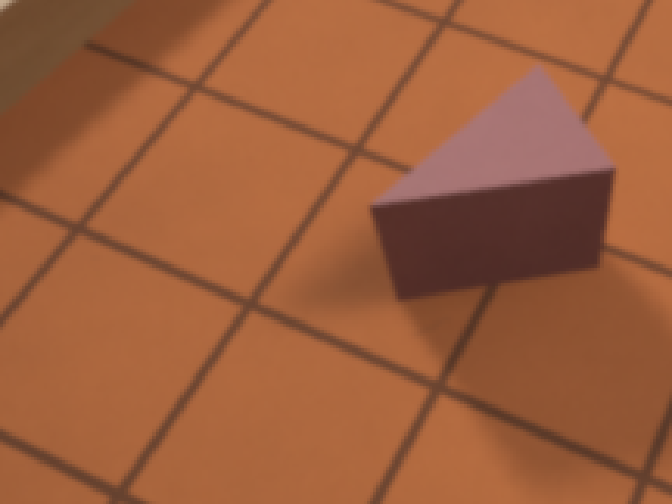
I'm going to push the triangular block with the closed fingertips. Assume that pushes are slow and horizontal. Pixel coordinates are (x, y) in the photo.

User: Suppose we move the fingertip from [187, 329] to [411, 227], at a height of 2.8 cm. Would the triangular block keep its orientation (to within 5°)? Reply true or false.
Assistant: true
